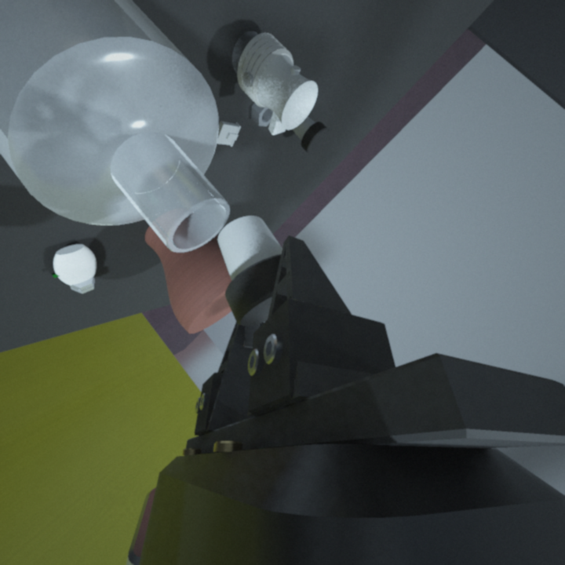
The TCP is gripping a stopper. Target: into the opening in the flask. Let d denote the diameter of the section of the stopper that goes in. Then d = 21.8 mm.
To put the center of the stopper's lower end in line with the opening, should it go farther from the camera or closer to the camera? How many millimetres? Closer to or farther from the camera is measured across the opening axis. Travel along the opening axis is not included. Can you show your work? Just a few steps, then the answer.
Leading end at (241, 233), opening at (200, 227)
Gap along the axis ≈ 8.2 mm
Pushed straight in, it lands at (228, 218)
Its miss has a component of 10.1 px farther from the camera
Scale that way ≈ 1.27 px/mm
Offset = 10.1 / 1.27 = 8.0 mm
Final answer: 8.0 mm closer
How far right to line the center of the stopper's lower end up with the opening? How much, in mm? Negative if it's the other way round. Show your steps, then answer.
Leading end at (241, 233), opening at (200, 227)
Gap along the axis ≈ 8.2 mm
Pushed straight in, it lands at (228, 218)
Its miss has a component of 27.4 px right
Scale that way ≈ 2.68 px/mm
Offset = 27.4 / 2.68 = 10.2 mm
Final answer: -10.2
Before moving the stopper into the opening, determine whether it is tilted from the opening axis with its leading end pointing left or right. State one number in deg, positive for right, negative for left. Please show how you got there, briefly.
Leading end at (241, 233)
20 mm back along its center line: (263, 276)
If it were straight, that would be at (275, 271)
The difference has a component of 12.0 px left
At about 2.71 px/mm, that's 12.0 / 2.71 = 4.4 mm
Its rear end leans asin(4.4 / 20) = 13° that way, so its leading end points right
Final answer: +13
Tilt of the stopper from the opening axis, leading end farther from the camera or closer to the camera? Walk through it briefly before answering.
If it were straight, the stopper would be seen about 69° from end-on
It's seen about 58° from end-on
Its rear end leans 69 - 58 = 11° closer to the camera, so its leading end points farther from the camera
Final answer: Farther
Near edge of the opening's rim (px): (188, 215)
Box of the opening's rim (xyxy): [172, 204, 225, 249]
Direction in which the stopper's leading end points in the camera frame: [-0.45, -0.84, 0.31]
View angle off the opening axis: 62°
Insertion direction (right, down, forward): [-0.65, -0.75, 0.13]
